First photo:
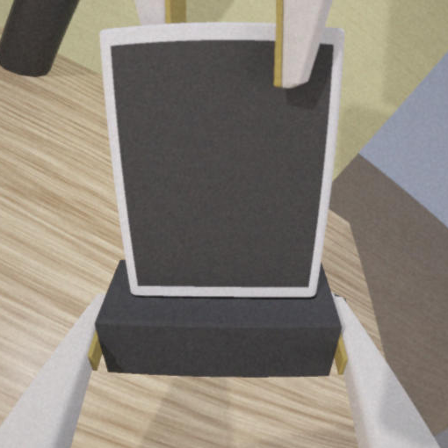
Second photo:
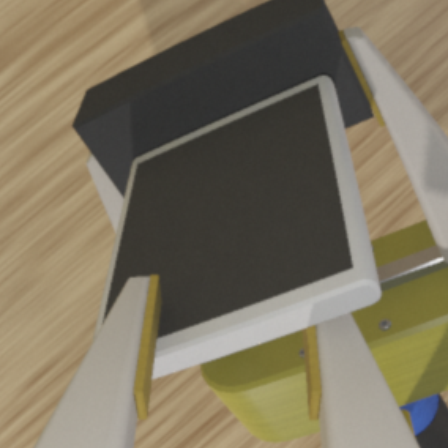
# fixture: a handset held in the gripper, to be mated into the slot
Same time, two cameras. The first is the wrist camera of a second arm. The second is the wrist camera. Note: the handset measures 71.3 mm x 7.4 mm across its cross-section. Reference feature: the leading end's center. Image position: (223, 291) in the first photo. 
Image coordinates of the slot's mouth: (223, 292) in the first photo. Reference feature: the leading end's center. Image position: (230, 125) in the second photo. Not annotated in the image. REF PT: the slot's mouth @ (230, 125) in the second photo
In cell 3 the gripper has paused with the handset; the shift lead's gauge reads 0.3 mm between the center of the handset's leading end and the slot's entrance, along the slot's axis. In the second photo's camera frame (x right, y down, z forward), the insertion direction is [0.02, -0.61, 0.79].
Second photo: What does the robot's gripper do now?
It's lined up and straight, so slide it straight in.

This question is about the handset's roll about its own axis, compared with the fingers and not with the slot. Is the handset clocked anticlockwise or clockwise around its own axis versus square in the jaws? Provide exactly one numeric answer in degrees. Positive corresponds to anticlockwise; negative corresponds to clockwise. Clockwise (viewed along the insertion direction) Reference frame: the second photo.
26
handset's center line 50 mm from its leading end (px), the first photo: (222, 166)
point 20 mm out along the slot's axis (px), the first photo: (223, 247)
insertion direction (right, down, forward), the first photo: [0.00, 0.83, 0.55]
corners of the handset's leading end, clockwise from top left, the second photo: (134, 160), (324, 75), (332, 90), (143, 173)
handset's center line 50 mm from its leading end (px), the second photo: (227, 219)
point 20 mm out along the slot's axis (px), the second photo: (230, 157)
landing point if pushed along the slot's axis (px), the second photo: (230, 125)
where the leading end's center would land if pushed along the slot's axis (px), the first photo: (223, 292)

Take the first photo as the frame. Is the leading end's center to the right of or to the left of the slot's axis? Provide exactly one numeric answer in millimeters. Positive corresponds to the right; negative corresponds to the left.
-0.3
